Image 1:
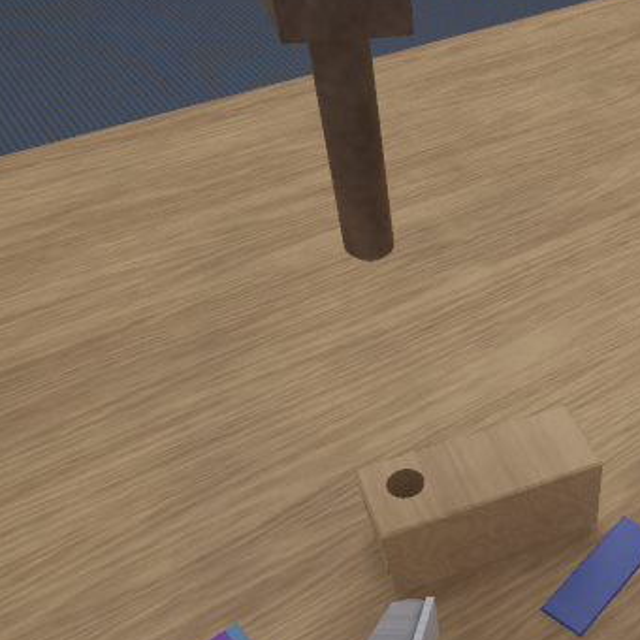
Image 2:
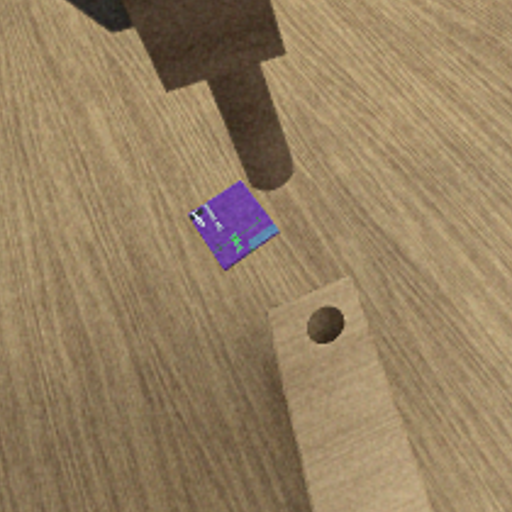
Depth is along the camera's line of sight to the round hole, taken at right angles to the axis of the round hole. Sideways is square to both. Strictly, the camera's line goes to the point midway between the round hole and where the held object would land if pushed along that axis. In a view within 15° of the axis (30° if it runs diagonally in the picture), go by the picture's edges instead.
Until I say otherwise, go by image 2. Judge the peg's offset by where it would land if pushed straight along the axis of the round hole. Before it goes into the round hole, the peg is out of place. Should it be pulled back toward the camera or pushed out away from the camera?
Pushed out
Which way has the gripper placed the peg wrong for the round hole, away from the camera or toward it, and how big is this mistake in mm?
Toward the camera, 4 mm.
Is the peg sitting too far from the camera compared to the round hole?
No
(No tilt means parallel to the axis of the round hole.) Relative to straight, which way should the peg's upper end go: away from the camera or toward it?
Its upper end should go away from the camera.
